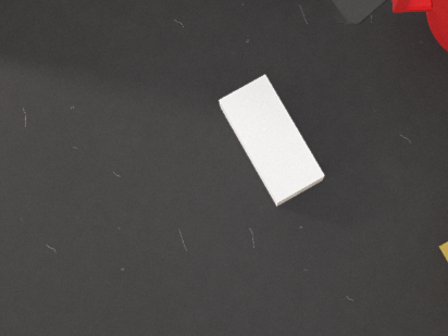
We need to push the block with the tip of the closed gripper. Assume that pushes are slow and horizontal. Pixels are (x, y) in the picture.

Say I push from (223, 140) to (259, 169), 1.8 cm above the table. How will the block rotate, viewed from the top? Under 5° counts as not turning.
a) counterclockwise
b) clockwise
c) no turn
a
